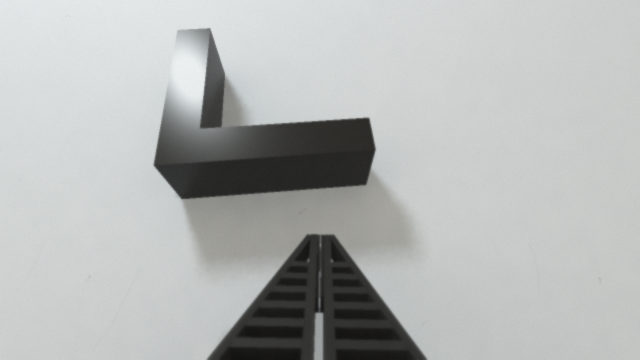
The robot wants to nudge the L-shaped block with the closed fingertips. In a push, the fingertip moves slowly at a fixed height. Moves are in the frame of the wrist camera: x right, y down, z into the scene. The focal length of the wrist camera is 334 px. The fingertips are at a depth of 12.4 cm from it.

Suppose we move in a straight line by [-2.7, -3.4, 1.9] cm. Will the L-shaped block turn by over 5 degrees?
No.
